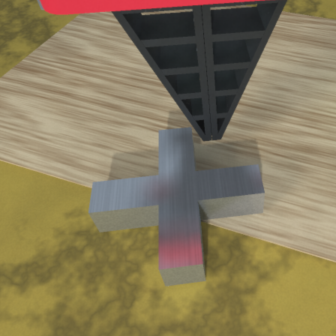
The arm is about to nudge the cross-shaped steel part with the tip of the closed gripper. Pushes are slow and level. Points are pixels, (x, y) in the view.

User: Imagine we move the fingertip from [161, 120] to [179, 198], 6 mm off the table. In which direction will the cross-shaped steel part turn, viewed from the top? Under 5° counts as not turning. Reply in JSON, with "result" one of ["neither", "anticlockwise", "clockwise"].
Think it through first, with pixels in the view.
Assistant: In the view, it goes mostly down.
The center of mass is at [179, 197]. Projected to the push's height, it's at [180, 201].
The push's line passes through the center of mass.
Pushing down, through the center of mass, slides it with almost no turn.
Answer: {"result": "neither"}
